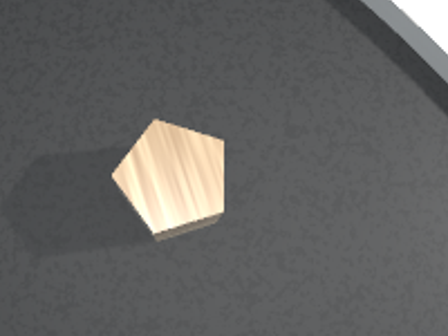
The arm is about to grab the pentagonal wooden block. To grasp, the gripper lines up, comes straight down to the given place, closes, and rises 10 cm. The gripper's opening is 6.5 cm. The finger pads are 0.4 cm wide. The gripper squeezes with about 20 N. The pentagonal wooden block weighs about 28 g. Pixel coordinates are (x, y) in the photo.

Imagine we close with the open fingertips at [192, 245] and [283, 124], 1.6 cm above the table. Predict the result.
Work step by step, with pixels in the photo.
Way in: clear.
The fingers overlap it by 2.2 cm from their tips.
They only catch its edge, so the first finger pushes it aside.
Answer: A finger catches its edge, and pushes it aside.
